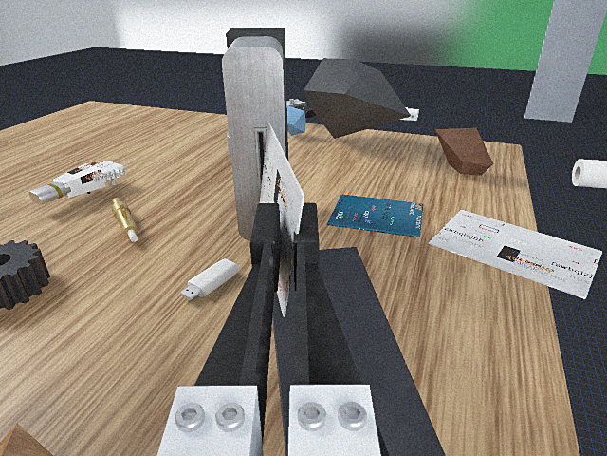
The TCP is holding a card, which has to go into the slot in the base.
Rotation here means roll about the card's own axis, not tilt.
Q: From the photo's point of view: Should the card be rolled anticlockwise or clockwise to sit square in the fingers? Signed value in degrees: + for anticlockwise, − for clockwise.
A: 9

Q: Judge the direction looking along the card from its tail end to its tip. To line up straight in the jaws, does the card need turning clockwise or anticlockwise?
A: Anticlockwise
